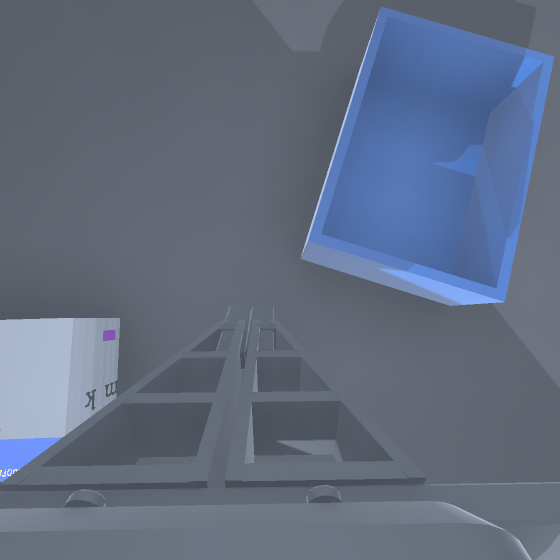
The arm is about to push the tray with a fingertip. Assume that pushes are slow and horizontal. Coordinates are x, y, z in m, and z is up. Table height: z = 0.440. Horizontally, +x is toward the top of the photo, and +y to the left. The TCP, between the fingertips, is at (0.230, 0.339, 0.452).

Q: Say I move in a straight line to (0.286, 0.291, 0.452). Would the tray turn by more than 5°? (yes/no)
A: yes

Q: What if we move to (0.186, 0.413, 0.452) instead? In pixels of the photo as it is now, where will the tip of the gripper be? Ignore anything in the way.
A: (68, 423)

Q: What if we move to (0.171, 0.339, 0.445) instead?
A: (251, 452)
